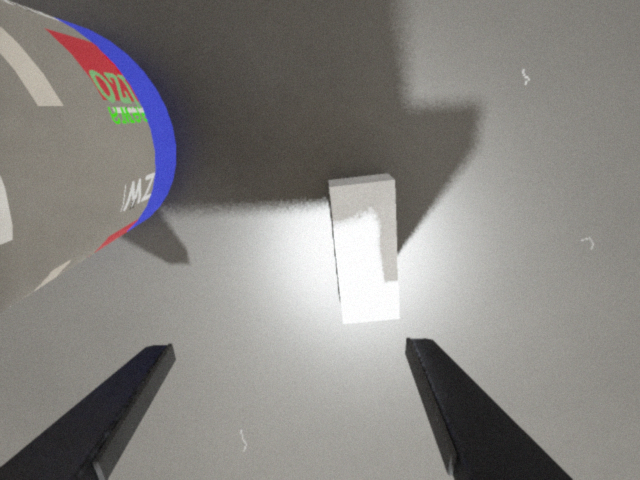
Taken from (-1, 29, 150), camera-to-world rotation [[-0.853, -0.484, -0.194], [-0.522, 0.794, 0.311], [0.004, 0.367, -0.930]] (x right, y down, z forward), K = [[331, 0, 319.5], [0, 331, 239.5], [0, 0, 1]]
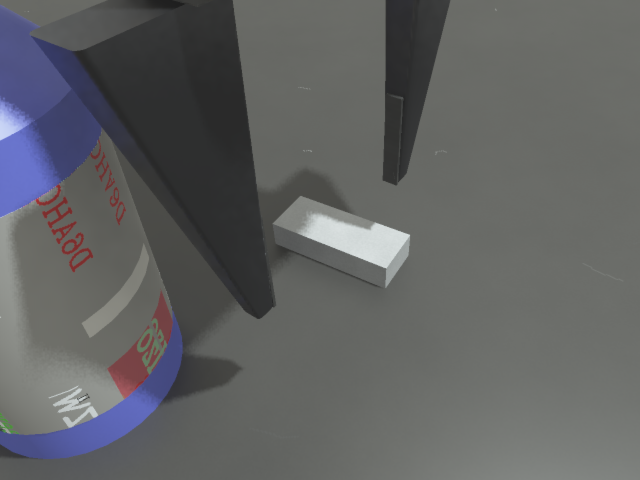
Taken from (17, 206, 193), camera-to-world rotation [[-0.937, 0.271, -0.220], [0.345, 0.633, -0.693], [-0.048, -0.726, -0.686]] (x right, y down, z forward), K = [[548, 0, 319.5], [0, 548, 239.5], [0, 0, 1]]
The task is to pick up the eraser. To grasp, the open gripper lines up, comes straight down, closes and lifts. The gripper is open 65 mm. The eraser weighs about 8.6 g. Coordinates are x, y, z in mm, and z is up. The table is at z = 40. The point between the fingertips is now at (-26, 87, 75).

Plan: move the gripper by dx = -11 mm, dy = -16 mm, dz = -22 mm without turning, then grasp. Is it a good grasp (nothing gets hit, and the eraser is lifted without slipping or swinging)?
No.

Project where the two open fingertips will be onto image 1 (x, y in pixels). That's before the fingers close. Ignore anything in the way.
(251, 287) and (446, 281)

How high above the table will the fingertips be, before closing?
13 mm
